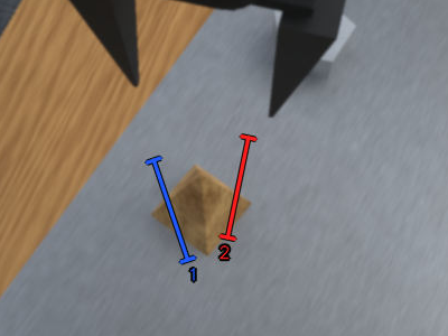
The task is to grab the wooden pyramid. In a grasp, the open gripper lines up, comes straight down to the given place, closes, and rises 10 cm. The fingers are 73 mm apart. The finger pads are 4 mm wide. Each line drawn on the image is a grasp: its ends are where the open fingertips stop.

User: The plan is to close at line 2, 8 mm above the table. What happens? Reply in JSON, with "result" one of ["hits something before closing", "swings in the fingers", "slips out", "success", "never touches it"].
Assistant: {"result": "slips out"}
